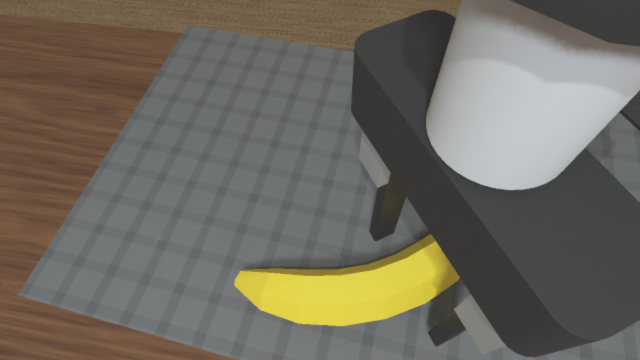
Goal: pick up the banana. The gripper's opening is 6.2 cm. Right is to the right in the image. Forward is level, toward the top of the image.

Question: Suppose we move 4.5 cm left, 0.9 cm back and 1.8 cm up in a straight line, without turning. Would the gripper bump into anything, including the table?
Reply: No
